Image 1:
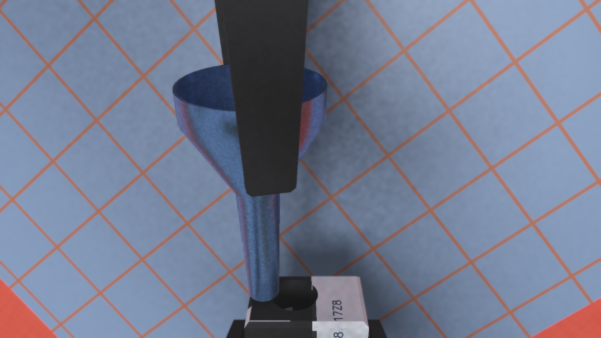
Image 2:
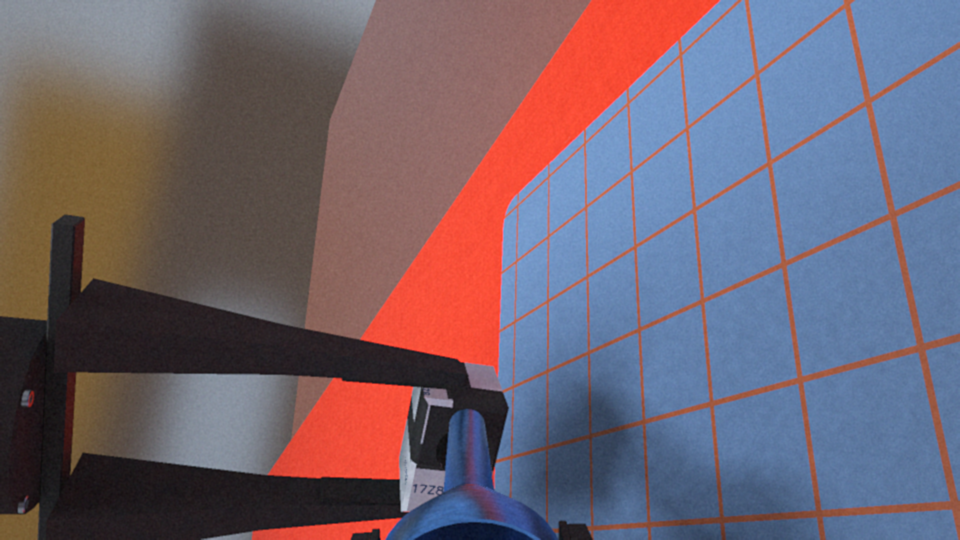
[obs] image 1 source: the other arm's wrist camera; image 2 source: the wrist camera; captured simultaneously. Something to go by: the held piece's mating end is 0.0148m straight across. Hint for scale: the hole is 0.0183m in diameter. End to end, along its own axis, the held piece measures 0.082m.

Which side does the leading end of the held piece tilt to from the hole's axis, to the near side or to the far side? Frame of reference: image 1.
Far side
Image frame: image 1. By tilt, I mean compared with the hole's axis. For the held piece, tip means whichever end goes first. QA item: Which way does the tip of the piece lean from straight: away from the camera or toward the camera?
The tip leans 6° away from the camera.
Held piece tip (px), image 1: (263,290)
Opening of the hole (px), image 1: (294,294)
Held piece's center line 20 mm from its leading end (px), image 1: (261,249)
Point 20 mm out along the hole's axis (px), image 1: (294,251)
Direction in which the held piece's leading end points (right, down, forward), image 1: [0.00, 0.87, 0.50]
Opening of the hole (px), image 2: (462,451)
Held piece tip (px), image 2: (467,425)
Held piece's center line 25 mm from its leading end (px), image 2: (468,465)
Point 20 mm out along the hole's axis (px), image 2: (469,485)
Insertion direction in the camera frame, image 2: [-0.15, -0.29, 0.94]
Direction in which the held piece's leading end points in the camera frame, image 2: [-0.04, -0.28, 0.96]
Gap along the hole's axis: 3 mm
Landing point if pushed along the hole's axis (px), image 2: (466,420)
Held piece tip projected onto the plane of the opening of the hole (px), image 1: (264,296)
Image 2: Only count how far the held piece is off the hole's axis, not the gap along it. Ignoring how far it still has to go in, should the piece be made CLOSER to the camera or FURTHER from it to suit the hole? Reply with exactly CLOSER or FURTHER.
FURTHER
